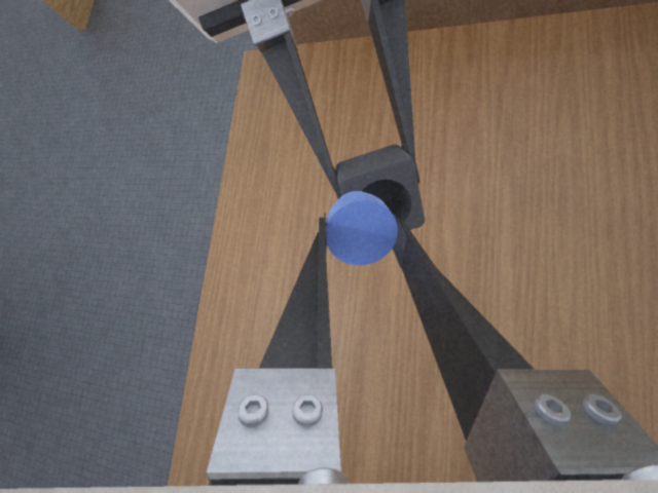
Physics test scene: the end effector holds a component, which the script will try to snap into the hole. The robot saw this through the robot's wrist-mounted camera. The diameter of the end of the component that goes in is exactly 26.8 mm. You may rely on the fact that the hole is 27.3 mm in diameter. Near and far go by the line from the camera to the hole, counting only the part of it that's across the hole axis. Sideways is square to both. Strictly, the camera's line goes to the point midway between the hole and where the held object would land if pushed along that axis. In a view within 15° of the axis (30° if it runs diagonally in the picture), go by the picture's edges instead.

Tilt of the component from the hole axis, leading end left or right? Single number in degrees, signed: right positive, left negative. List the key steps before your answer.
Leading end at (355, 212)
20 mm back along its center line: (360, 232)
If it were straight, that would be at (360, 232)
The difference has a component of 0.0 px left
At about 2.53 px/mm, that's 0.0 / 2.53 = 0.0 mm
Its rear end leans asin(0.0 / 20) = 0° that way
Answer: 0
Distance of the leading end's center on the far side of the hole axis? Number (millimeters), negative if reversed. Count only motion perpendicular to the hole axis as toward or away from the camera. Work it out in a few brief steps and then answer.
Leading end at (355, 212), hole at (383, 207)
Gap along the axis ≈ 9.6 mm
Pushed straight in, it lands at (353, 204)
Its miss has a component of 12.7 px closer to the camera
Scale that way ≈ 1.92 px/mm
Offset = 12.7 / 1.92 = 6.6 mm
Answer: -6.6
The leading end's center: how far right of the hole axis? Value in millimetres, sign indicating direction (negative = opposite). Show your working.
Leading end at (355, 212), hole at (383, 207)
Gap along the axis ≈ 9.6 mm
Pushed straight in, it lands at (353, 204)
Its miss has a component of 27.0 px left
Scale that way ≈ 2.11 px/mm
Offset = 27.0 / 2.11 = 12.8 mm
Answer: -12.8
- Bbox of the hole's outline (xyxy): [355, 179, 411, 232]
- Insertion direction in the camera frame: [-0.03, -0.49, 0.87]
